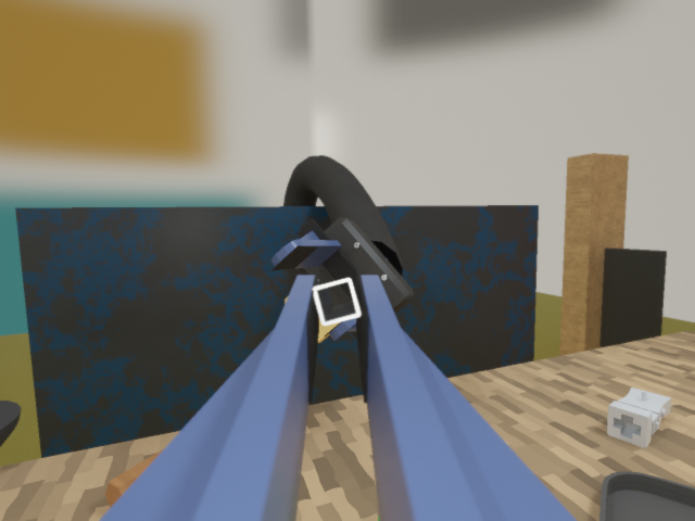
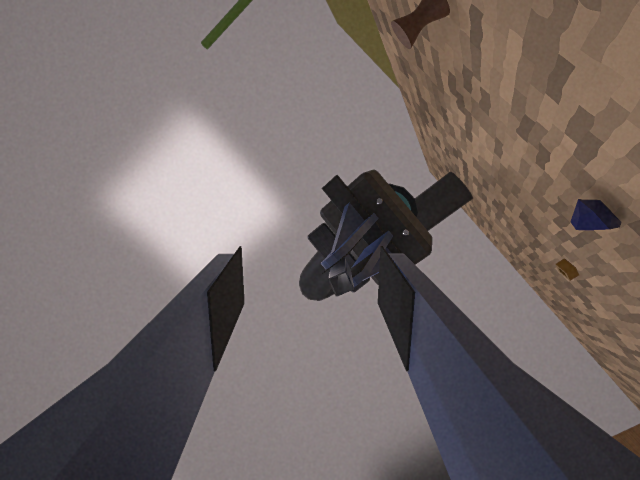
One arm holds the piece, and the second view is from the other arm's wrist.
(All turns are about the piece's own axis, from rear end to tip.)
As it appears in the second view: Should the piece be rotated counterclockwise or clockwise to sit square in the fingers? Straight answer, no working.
counterclockwise
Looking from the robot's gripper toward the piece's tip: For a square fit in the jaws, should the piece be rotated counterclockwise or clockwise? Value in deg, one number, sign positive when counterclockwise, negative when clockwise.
-15
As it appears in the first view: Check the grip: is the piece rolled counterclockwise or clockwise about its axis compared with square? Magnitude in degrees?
15° counterclockwise
